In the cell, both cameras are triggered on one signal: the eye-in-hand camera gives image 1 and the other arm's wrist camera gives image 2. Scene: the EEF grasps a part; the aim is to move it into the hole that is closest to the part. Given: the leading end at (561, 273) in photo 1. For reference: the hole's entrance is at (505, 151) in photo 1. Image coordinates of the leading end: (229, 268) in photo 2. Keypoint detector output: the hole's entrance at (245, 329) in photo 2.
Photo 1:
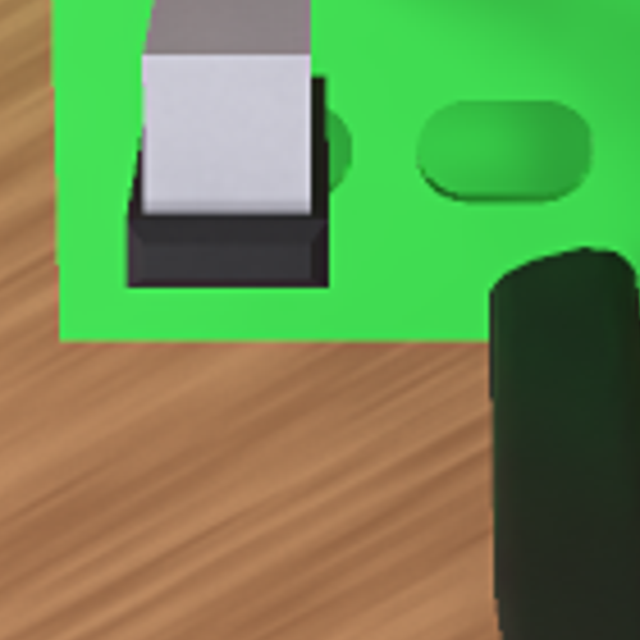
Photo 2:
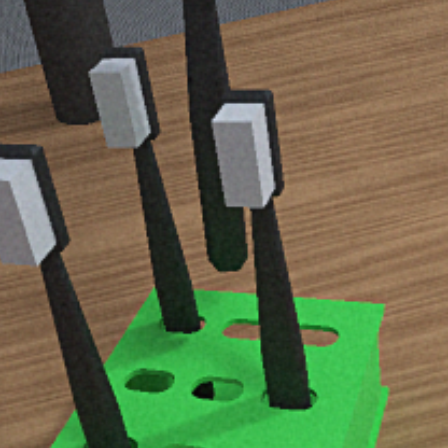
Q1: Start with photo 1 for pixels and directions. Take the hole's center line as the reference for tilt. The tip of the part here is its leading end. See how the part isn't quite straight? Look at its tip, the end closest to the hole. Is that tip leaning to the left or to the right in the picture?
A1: Right
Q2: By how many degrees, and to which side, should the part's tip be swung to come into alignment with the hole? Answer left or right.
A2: 3 degrees, left
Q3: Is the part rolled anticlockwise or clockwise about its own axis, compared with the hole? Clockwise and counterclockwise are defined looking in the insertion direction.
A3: anticlockwise
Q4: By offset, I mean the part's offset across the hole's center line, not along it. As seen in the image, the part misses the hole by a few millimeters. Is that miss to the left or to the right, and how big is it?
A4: To the right, 3 mm
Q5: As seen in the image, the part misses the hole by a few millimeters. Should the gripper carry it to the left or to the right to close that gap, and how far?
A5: To the left, 3 mm
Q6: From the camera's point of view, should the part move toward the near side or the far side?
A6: Toward the near side.
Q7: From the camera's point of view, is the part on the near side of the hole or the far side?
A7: The far side.
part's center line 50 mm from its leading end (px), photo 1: (588, 585)
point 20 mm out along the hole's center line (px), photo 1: (521, 236)
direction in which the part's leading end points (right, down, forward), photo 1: [0.05, -0.25, 0.97]
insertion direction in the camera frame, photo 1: [0.00, -0.25, 0.97]
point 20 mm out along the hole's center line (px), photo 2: (236, 276)
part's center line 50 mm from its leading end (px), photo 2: (211, 115)
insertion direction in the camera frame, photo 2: [0.14, 0.81, 0.57]
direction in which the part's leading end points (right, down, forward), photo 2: [0.09, 0.81, 0.58]
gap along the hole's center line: 21 mm
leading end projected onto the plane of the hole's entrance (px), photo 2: (238, 322)
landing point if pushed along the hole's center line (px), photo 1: (540, 181)
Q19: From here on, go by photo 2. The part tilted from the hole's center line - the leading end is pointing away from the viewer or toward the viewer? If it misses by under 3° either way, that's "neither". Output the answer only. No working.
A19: neither
